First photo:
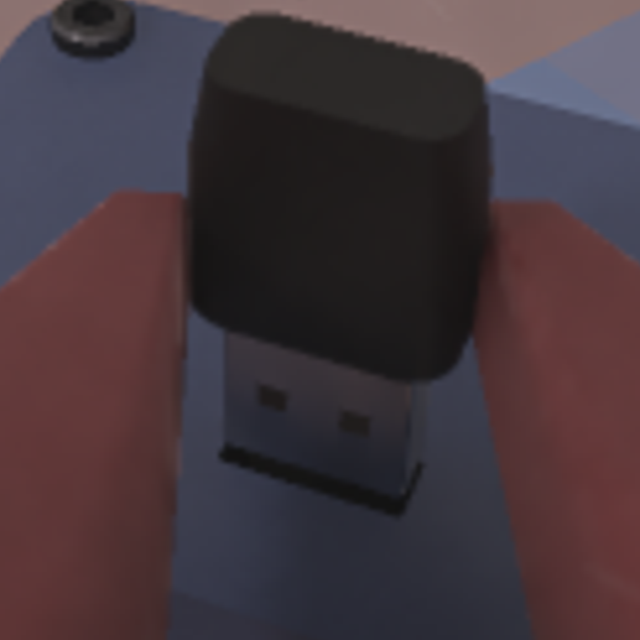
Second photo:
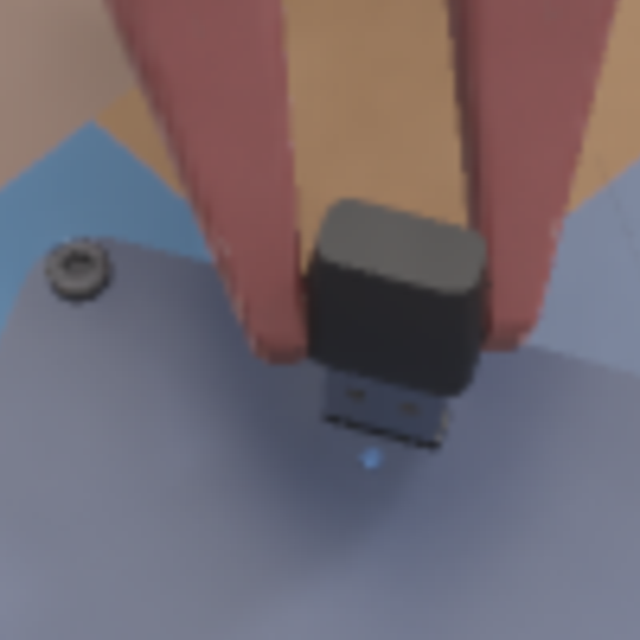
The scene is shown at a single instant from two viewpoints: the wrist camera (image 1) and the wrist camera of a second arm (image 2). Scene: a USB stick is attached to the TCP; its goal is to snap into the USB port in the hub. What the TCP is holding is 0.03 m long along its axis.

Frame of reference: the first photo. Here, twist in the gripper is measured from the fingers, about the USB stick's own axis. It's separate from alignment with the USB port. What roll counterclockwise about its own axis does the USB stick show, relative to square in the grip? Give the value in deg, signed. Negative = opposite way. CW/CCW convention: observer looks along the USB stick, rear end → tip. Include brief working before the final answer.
Across its tip, its midline runs from [233, 418] to [413, 475]
Square in the fingers, that would run from [226, 444] to [417, 448]
So it's rolled about 21° clockwise
=> -21
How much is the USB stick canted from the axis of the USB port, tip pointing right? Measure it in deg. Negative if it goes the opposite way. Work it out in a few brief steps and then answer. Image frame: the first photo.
Tip at [322, 446]
30 mm back along its center line: [344, 74]
If it were straight, that would be at [346, 72]
The difference has a component of 1.1 px left
At about 18.73 px/mm, that's 1.1 / 18.73 = 0.1 mm
Its rear end leans asin(0.1 / 30) = 0° that way
=> 0
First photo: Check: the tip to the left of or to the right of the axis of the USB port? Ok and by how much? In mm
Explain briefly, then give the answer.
Tip at [322, 446], USB port at [320, 461]
Gap along the axis ≈ 1.3 mm
Pushed straight in, it lands at [321, 459]
Its miss has a component of 0.9 px right
Scale that way ≈ 15.83 px/mm
Offset = 0.9 / 15.83 = 0.1 mm
=> right, 0.1 mm
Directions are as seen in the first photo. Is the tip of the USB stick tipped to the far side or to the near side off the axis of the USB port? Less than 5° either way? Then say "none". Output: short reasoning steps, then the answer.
If it were straight, the USB stick would be seen about 41° from end-on
It's seen about 41° from end-on
Its rear end leans 41 - 41 = 0°
=> none
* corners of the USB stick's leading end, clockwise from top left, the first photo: [246, 394], [424, 448], [402, 501], [220, 444]
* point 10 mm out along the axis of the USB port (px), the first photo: [327, 350]
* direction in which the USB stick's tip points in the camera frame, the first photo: [-0.02, 0.78, 0.62]
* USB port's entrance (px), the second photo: [386, 416]
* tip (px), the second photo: [386, 411]
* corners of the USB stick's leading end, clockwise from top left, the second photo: [335, 377], [449, 407], [438, 445], [322, 414]
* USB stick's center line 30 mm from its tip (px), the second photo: [401, 245]
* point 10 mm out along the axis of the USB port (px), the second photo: [390, 366]
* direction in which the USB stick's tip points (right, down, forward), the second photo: [-0.01, 0.36, 0.93]
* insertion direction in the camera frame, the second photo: [-0.01, 0.35, 0.94]
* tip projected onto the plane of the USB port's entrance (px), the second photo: [385, 417]
